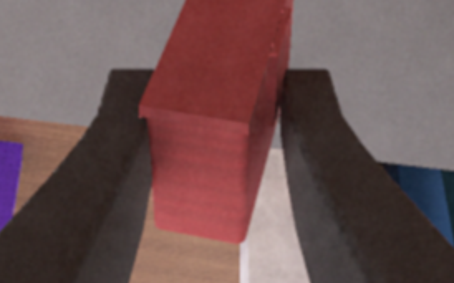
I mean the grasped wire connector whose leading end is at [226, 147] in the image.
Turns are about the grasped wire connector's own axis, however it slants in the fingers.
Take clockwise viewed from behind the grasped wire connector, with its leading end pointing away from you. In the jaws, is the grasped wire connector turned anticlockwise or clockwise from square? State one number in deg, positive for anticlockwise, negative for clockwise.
-13
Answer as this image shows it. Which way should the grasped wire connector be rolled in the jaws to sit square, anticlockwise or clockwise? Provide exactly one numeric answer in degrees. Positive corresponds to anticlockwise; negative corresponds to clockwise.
+13
